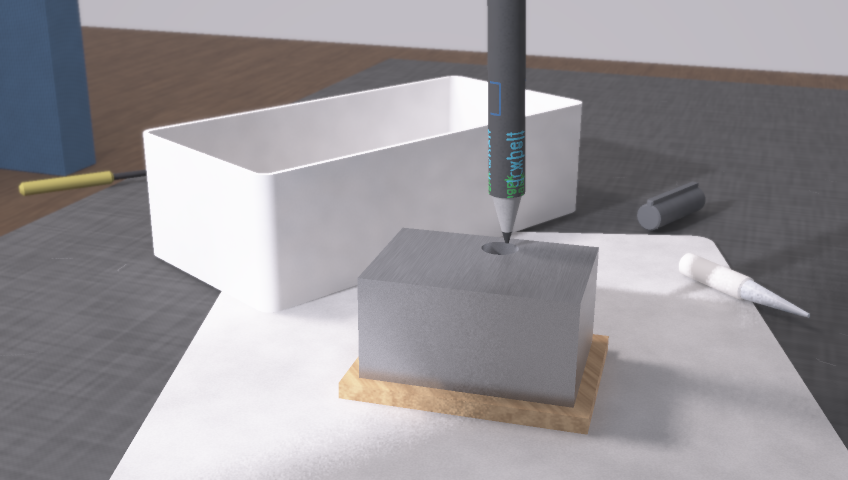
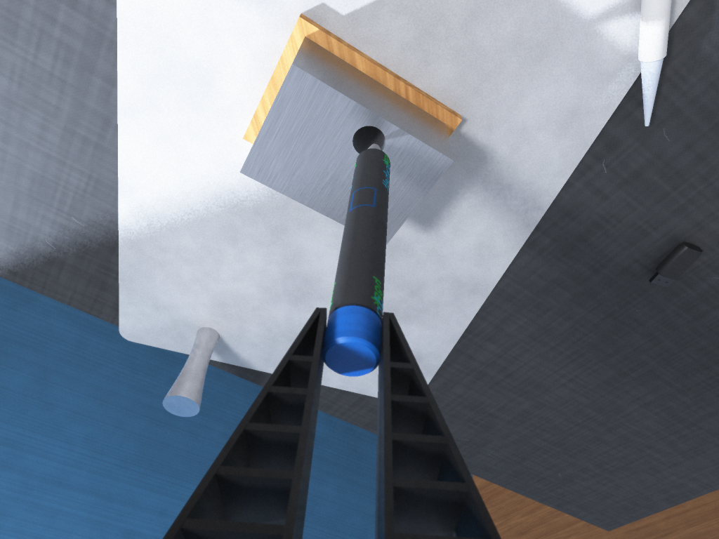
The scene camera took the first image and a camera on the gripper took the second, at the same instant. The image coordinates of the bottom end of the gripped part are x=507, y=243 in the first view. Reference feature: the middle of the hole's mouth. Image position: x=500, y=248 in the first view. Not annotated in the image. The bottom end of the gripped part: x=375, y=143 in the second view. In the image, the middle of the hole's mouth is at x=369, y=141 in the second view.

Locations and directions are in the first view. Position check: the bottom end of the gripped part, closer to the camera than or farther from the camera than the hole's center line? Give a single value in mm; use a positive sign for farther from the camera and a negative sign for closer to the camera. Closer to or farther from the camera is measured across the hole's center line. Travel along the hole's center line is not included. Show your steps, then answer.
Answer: The first view: leading end at x=507, y=243, hole at x=500, y=248
The second view: leading end at x=375, y=143, hole at x=369, y=141
Let g be the gap along the axis, d the offset away from the first view's camera, and s the offset to the right in the first view
s ≈ 2.9 mm
In the first view it looks 2.3 mm out along the axis: 0.94 g + 0.35 d = 2.3
In the second view it looks 0.7 mm out along the axis: 0.42 g - 0.86 d + 0.27 s = 0.7
Solving: g = 2.0 mm, d = 1.1 mm
=> +1.1

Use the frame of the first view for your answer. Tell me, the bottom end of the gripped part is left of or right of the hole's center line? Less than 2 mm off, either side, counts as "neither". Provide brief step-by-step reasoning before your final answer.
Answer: Leading end at x=507, y=243, hole at x=500, y=248
Gap along the axis ≈ 2.1 mm
Pushed straight in, it lands at x=506, y=247
Its miss has a component of 6.8 px right
Scale that way ≈ 2.34 px/mm
Offset = 6.8 / 2.34 = 2.9 mm
=> right

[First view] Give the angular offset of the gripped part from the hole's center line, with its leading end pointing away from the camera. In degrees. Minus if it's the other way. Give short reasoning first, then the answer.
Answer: If it were straight, the gripped part would be seen about 70° from end-on
It's seen about 71° from end-on
Its rear end leans 71 - 70 = 1° farther from the camera, so its leading end points closer to the camera
=> -1

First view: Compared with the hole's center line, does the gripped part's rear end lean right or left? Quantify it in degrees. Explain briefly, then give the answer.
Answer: Leading end at x=507, y=243
50 mm back along its center line: x=506, y=128
If it were straight, that would be at x=511, y=129
The difference has a component of 4.5 px left
At about 2.44 px/mm, that's 4.5 / 2.44 = 1.8 mm
Its rear end leans asin(1.8 / 50) = 2° that way, so its leading end points right
=> 2° left
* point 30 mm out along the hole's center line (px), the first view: x=502, y=181
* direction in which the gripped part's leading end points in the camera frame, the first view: [0.03, 0.94, 0.33]
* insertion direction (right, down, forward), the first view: [-0.01, 0.94, 0.34]
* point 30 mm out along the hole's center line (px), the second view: x=367, y=171
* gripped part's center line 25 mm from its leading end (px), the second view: x=372, y=167
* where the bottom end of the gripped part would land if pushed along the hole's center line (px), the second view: x=375, y=141
